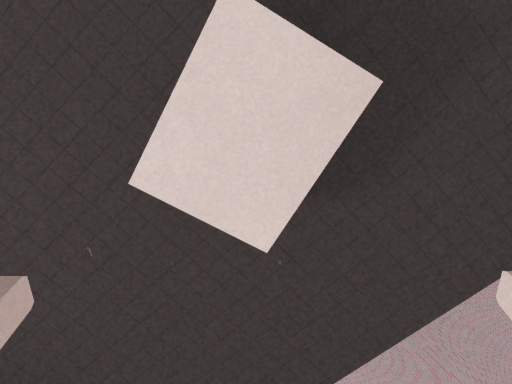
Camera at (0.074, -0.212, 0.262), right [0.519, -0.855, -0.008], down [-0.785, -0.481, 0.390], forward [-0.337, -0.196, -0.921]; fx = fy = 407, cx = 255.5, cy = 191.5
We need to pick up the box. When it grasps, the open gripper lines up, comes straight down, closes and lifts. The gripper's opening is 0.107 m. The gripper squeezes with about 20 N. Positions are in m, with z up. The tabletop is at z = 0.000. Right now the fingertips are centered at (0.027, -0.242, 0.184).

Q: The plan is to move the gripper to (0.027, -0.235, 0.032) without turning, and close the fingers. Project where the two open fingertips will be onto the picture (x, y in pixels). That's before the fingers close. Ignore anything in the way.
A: (157, 120) and (344, 117)

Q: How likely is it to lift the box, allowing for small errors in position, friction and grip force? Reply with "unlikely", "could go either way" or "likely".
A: likely
